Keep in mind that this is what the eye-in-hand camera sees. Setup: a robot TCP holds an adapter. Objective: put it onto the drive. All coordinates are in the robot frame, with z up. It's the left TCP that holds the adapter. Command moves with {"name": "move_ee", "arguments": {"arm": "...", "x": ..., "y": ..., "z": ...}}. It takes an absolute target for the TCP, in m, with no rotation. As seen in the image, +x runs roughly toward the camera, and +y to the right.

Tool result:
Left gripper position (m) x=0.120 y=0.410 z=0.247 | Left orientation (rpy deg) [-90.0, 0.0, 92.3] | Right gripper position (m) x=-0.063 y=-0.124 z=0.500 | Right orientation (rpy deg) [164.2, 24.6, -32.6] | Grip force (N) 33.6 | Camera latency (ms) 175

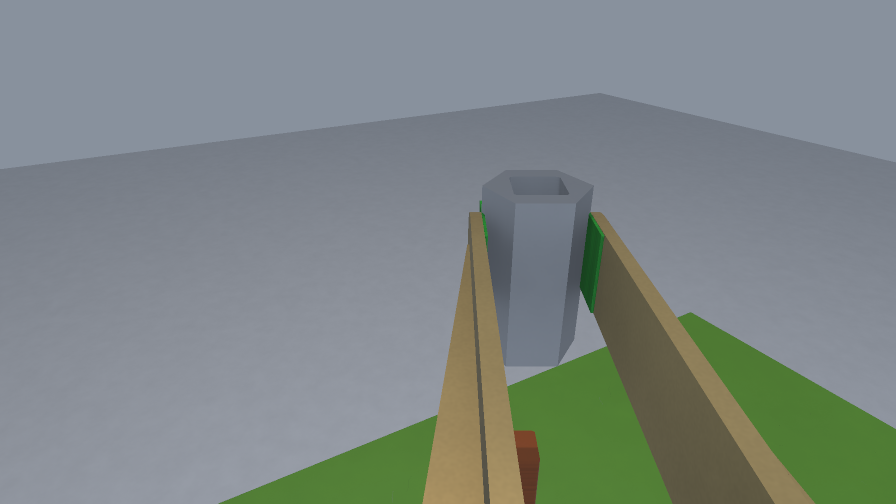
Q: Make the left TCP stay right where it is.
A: {"name": "move_ee", "arguments": {"arm": "left", "x": 0.120, "y": 0.410, "z": 0.247}}
